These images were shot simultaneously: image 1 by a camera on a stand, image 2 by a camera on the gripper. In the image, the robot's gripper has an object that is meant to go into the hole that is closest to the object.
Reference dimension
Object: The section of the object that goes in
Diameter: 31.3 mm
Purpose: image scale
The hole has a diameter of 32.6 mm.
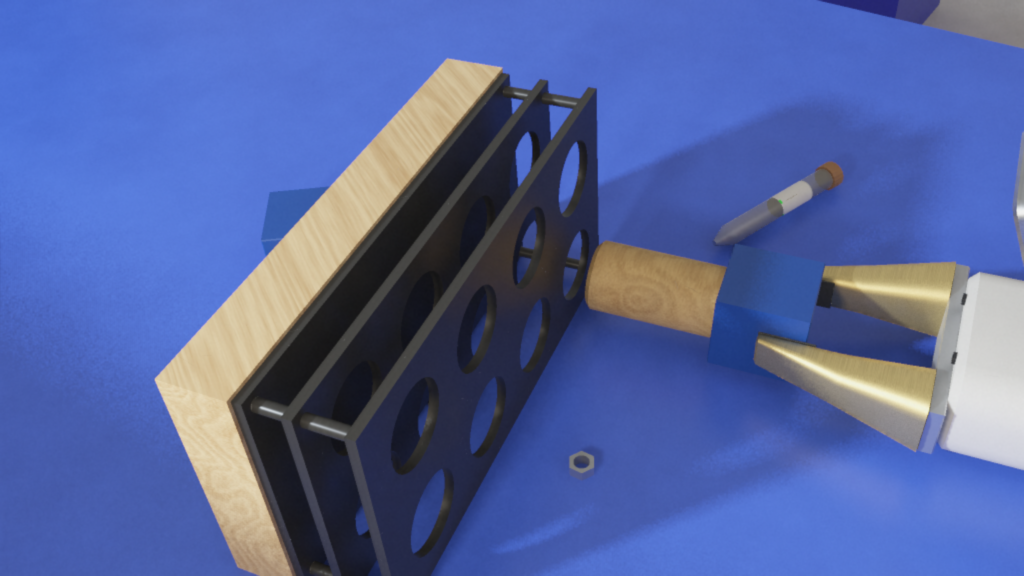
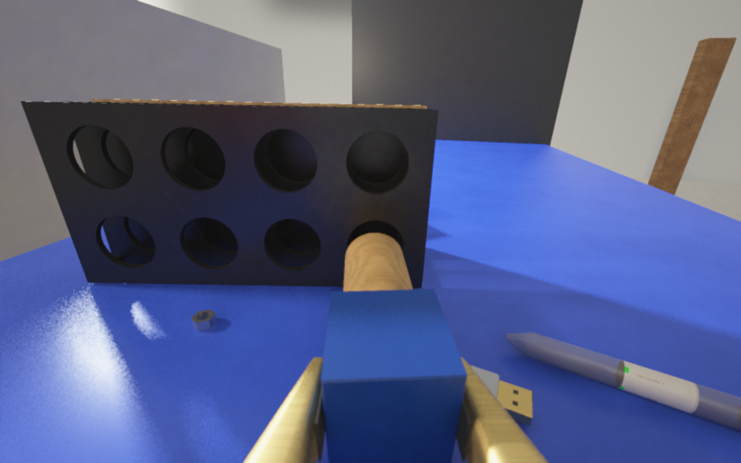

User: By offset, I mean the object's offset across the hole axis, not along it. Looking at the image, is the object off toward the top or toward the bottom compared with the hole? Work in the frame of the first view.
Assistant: It's off toward the bottom of the image.
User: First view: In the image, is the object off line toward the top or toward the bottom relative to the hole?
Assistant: Toward the bottom
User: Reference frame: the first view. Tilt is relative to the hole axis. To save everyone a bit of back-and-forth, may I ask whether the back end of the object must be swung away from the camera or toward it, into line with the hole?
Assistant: Toward
